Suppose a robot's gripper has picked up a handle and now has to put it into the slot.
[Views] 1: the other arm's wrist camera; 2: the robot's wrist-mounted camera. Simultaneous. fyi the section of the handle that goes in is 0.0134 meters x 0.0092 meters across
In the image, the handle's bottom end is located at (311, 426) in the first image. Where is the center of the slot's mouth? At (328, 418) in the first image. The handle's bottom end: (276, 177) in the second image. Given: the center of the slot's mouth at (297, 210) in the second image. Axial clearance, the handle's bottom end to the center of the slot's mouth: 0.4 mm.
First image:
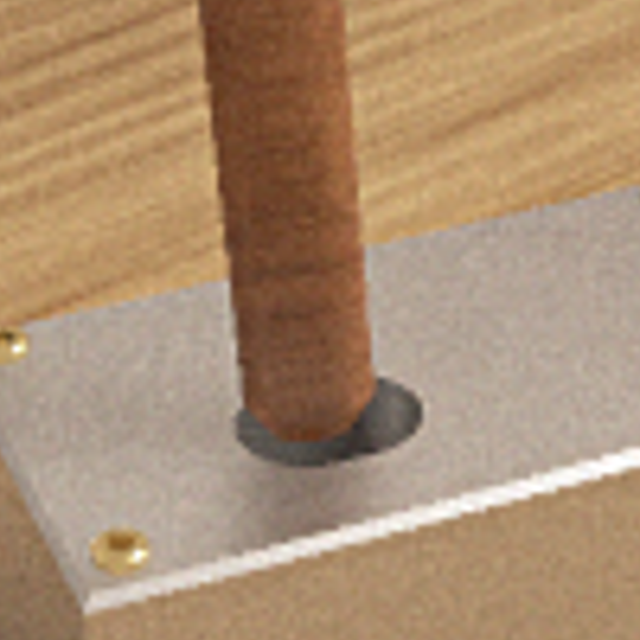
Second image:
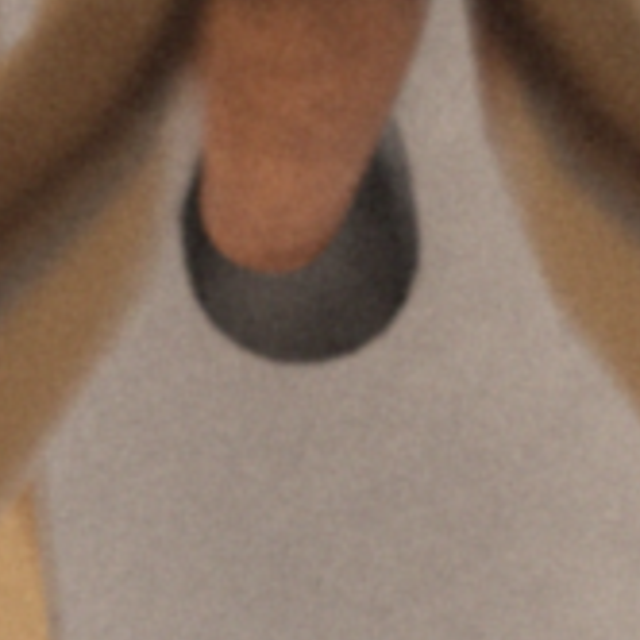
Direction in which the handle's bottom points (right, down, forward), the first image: [0.11, 0.88, 0.46]
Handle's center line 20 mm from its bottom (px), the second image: (288, 122)
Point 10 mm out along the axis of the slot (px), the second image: (297, 195)
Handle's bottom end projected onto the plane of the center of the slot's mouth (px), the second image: (276, 177)
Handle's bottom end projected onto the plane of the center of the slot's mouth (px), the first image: (311, 429)
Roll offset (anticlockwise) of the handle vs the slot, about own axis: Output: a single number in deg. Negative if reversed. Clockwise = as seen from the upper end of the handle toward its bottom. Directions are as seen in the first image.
-18
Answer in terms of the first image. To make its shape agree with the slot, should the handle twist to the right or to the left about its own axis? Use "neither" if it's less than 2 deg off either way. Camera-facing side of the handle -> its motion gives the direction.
Right
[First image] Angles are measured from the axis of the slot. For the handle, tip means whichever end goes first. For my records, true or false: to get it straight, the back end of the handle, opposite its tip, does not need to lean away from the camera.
True
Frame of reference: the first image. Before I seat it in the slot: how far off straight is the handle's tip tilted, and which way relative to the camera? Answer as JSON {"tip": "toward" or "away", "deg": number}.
{"tip": "toward", "deg": 2}
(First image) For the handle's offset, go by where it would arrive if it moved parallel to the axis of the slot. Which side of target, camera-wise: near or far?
Near.
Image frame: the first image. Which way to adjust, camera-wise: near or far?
Far.
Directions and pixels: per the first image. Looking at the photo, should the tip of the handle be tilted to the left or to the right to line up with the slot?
To the left.
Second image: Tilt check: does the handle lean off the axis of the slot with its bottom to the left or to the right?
Left
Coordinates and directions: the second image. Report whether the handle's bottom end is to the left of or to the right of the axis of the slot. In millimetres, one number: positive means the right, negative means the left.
-1.4
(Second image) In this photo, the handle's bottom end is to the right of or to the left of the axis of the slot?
Left
